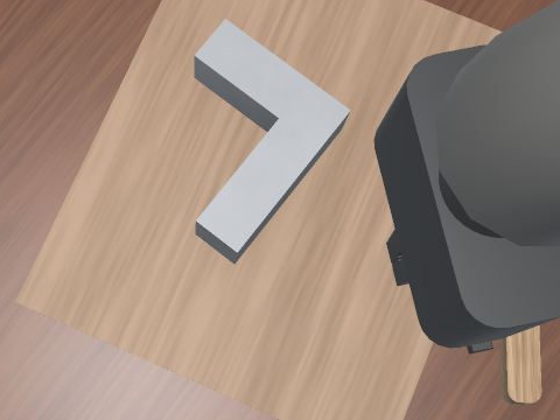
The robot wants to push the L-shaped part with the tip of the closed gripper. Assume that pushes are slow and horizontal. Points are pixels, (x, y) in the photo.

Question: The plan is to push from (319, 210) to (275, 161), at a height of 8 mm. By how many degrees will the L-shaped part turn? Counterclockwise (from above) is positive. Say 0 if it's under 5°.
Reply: 0
